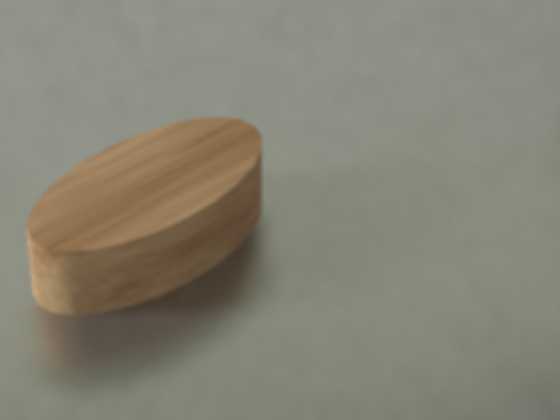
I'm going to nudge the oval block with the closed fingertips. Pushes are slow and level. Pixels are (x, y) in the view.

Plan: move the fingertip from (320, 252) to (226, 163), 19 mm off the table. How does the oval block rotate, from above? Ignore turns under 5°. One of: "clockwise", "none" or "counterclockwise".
counterclockwise
